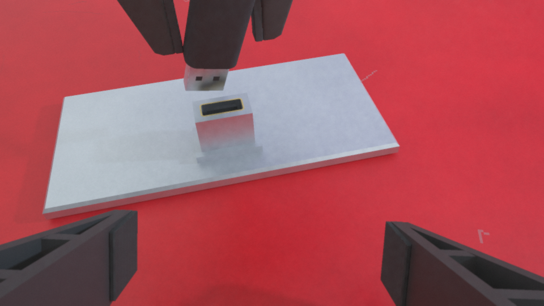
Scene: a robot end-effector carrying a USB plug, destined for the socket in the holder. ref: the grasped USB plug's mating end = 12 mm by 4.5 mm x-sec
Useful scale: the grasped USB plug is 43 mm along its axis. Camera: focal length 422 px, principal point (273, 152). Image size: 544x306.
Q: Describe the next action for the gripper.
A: Swing the USB plug's back end 16.0 degrees left and 10.7 degrees farther from the camera, pivoting on its tip. Turn it 4.0 degrees clockwise, as seen from its back end. Shift the USB plug 4 mm right and 7 mm closer to the camera. Then push it straight in.
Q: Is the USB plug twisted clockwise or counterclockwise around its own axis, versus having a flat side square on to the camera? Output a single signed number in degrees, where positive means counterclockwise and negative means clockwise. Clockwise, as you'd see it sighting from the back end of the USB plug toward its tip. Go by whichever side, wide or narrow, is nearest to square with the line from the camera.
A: +19.0
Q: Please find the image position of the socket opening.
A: (221, 107)
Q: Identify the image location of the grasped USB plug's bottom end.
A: (203, 85)
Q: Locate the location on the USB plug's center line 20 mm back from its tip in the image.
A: (214, 36)
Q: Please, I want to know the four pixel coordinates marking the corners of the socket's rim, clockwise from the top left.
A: (200, 105), (240, 98), (243, 109), (202, 116)
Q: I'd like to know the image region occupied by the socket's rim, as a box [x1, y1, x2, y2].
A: [200, 98, 243, 116]
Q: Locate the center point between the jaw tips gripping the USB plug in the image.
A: (218, 43)
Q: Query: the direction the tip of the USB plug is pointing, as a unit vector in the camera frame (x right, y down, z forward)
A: [-0.28, 0.56, 0.78]
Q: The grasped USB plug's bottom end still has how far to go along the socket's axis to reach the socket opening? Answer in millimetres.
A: 4 mm
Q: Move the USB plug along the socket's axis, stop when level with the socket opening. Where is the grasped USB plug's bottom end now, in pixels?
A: (205, 96)
